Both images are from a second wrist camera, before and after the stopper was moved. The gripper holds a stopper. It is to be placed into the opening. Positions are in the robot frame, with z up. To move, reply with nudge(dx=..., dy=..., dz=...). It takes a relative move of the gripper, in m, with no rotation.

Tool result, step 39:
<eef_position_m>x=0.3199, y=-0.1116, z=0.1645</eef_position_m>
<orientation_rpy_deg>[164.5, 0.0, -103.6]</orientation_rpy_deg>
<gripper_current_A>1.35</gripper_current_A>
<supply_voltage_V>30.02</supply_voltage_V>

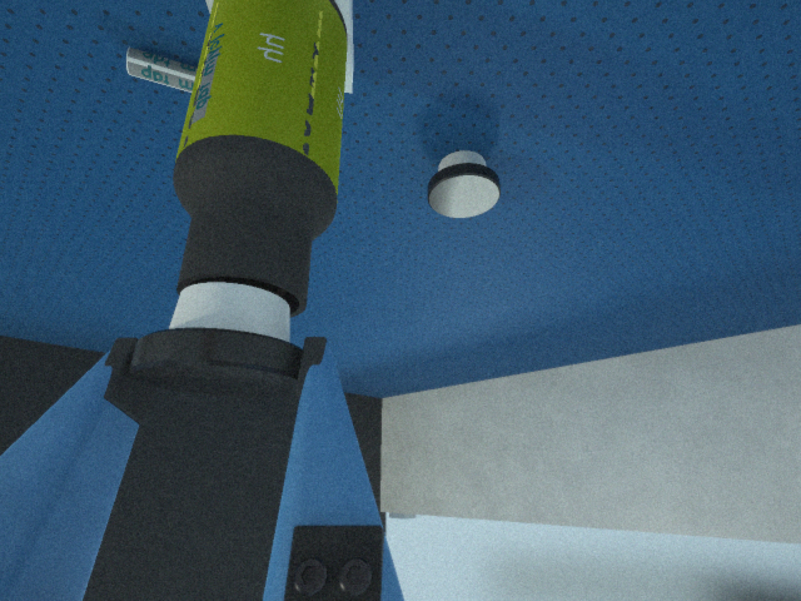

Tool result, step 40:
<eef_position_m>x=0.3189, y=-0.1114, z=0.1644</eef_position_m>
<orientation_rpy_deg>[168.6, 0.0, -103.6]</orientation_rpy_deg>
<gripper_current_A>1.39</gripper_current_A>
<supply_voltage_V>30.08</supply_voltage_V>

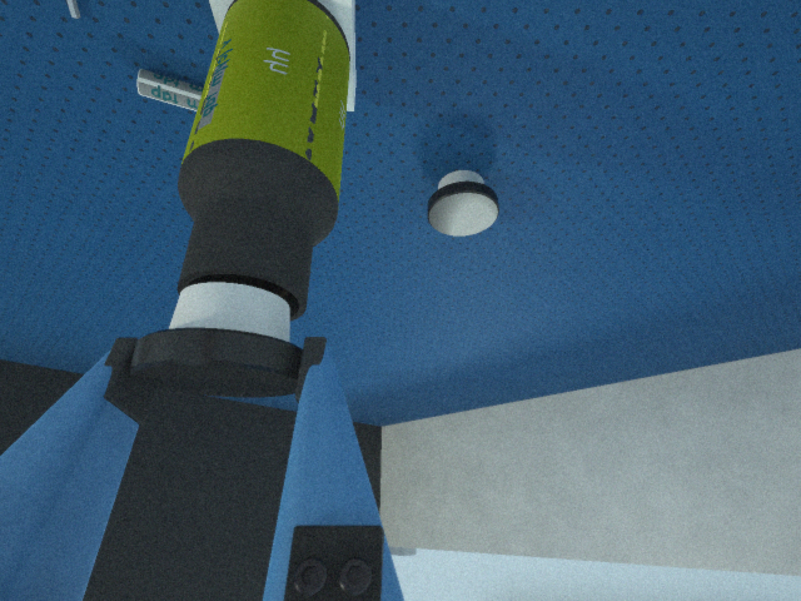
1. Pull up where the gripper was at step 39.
x=0.3199, y=-0.1116, z=0.1645

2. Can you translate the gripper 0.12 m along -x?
nudge(dx=-0.1200, dy=0.0000, dz=0.0000)

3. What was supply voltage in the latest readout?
30.08 V
